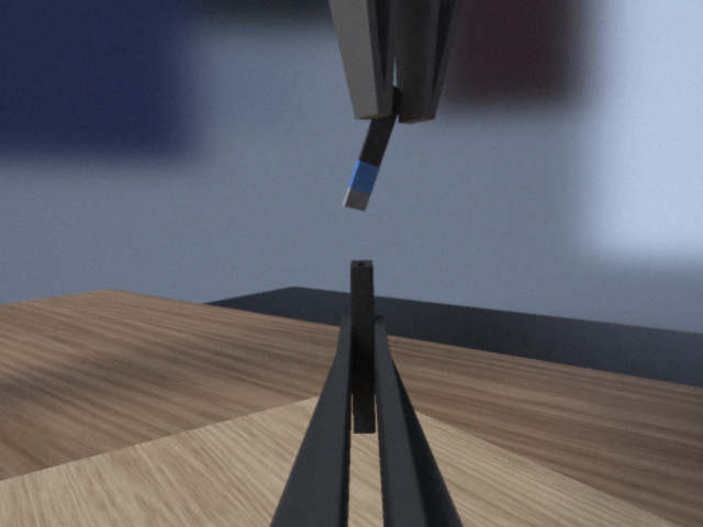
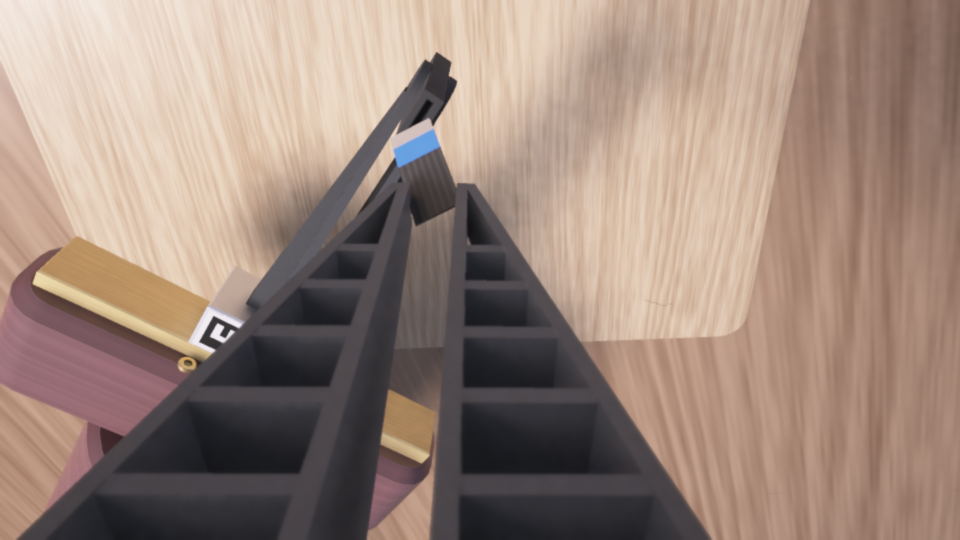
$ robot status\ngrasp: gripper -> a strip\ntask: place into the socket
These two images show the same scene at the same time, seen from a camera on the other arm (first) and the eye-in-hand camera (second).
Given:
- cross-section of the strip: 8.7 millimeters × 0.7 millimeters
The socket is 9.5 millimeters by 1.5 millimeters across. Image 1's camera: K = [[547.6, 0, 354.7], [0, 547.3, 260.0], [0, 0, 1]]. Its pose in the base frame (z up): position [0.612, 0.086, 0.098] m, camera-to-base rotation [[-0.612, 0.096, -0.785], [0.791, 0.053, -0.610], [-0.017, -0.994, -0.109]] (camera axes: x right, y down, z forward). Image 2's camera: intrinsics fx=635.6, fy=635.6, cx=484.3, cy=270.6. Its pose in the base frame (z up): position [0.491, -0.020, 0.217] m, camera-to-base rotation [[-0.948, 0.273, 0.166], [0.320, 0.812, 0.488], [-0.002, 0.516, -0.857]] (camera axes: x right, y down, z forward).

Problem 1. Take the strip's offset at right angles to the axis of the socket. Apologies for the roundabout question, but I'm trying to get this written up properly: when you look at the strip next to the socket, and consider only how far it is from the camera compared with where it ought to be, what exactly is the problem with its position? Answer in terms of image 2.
It's too close to the camera

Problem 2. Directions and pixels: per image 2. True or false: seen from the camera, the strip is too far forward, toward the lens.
True

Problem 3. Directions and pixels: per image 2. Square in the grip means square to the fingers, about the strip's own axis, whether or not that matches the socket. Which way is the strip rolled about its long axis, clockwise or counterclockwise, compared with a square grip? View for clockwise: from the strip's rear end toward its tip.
counterclockwise

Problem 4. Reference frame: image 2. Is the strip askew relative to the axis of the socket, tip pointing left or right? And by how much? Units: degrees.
19 degrees left

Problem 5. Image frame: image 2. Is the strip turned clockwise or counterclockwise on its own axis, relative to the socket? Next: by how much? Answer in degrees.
32 degrees clockwise

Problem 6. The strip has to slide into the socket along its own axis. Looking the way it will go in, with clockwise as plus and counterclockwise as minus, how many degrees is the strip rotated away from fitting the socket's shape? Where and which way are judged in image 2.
+32°

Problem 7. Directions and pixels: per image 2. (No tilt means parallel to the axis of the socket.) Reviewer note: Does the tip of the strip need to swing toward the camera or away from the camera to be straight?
The tip needs to swing 8° away from the camera.

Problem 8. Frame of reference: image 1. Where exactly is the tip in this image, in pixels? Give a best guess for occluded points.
(353, 208)

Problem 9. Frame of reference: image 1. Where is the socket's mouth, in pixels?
(361, 263)

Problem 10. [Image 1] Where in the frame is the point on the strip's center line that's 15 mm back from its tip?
(376, 141)

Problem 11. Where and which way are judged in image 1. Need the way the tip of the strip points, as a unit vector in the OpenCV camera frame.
[-0.32, 0.93, 0.15]

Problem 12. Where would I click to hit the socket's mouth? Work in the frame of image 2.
(418, 120)

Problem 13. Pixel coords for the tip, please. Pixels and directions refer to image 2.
(410, 129)

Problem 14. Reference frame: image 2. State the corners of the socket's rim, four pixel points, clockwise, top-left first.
(427, 100), (433, 104), (410, 140), (404, 136)

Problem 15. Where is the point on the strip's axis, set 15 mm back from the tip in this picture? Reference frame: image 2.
(424, 173)

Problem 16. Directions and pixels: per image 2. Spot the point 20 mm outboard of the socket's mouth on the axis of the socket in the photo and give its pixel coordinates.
(409, 154)

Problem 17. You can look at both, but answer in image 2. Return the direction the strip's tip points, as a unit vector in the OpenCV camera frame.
[-0.26, -0.68, 0.69]

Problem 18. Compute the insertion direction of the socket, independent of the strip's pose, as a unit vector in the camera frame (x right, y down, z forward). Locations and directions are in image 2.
[0.00, -0.52, 0.86]

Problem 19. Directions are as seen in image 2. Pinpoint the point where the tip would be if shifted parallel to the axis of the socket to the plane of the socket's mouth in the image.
(415, 111)

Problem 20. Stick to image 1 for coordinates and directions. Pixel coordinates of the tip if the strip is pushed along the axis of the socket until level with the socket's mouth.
(354, 262)

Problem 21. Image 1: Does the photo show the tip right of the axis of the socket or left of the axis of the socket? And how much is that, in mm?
1.5 mm left

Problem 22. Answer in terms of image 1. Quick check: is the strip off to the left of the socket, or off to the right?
It's off to the left.
